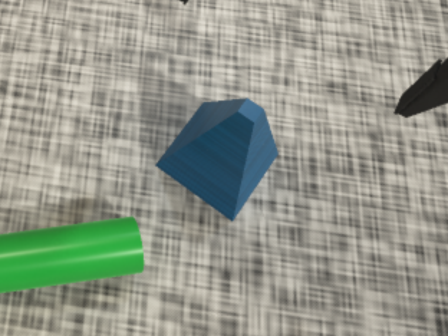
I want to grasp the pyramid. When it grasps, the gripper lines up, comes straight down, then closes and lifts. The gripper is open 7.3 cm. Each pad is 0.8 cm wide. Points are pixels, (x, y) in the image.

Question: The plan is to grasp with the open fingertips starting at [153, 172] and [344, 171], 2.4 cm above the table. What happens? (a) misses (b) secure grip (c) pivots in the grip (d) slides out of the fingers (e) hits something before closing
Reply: d
